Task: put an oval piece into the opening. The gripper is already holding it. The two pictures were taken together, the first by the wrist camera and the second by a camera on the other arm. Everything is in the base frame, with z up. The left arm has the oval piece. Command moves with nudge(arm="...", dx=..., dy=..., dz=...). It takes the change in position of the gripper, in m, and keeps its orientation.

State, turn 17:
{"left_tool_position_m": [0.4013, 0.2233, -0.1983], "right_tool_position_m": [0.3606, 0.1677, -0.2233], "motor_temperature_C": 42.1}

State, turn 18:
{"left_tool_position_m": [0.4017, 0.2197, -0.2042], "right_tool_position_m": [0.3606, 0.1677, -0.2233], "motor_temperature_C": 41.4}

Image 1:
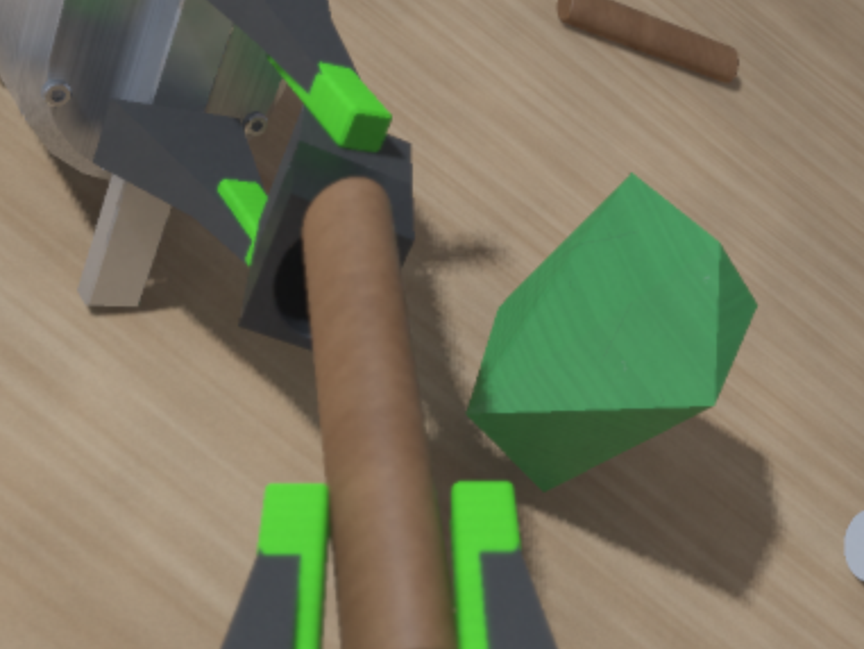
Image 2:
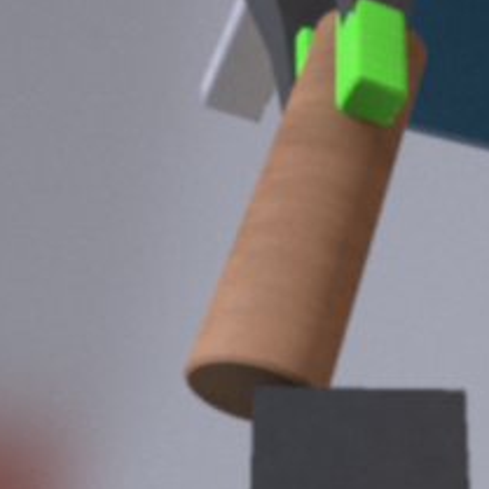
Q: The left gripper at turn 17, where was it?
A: [0.4013, 0.2233, -0.1983]
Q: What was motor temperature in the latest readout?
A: 41.4 C
